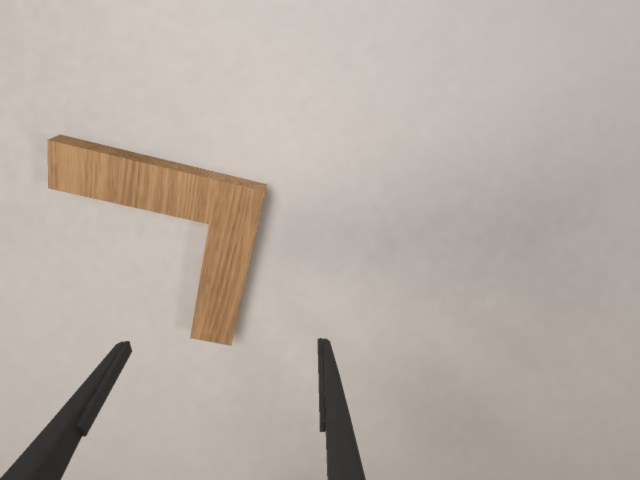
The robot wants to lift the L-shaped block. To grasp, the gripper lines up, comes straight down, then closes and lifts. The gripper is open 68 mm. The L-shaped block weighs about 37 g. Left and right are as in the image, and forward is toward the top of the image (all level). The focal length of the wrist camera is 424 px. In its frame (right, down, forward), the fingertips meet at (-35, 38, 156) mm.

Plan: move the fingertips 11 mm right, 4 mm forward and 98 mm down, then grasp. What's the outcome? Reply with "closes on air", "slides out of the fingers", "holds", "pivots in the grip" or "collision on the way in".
collision on the way in

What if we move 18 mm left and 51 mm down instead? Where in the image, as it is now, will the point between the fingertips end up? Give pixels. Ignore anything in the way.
(205, 273)

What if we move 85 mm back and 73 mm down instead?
(260, 373)

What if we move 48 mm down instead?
(243, 275)

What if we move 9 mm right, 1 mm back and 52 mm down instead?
(262, 272)
